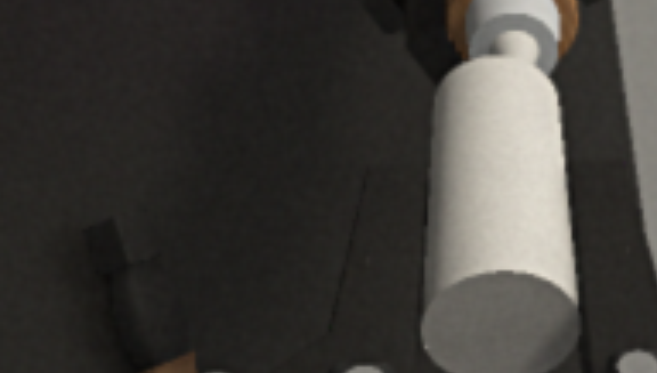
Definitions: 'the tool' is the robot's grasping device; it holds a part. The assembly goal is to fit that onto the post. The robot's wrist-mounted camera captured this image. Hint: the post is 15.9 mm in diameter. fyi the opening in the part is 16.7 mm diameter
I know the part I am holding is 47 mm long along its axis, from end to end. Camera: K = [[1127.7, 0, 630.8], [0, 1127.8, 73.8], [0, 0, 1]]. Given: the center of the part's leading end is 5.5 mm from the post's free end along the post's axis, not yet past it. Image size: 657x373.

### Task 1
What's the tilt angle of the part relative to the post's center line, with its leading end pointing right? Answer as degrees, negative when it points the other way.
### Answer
0

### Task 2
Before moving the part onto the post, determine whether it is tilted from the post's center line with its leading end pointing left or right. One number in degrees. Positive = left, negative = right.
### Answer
0

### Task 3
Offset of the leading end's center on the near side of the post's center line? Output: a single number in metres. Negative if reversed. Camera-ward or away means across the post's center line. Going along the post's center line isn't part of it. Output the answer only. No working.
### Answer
-0.003

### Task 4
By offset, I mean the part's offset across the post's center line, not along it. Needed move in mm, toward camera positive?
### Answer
3 mm

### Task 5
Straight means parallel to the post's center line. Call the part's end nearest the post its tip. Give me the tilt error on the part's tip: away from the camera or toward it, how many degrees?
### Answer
Toward the camera, 2°

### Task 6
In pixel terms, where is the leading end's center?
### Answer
(496, 106)

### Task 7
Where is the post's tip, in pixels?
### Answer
(515, 73)

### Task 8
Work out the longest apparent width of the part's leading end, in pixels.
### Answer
124

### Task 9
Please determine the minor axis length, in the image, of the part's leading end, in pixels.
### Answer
100

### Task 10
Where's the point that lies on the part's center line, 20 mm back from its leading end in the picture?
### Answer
(498, 189)

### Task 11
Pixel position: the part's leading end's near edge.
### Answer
(494, 54)

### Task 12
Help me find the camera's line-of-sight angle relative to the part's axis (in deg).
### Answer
35

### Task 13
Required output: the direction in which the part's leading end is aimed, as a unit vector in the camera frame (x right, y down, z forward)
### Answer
[-0.11, -0.55, 0.83]

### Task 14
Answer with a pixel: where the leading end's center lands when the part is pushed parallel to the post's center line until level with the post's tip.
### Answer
(496, 88)

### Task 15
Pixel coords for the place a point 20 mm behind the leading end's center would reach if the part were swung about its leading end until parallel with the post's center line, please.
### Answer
(498, 185)
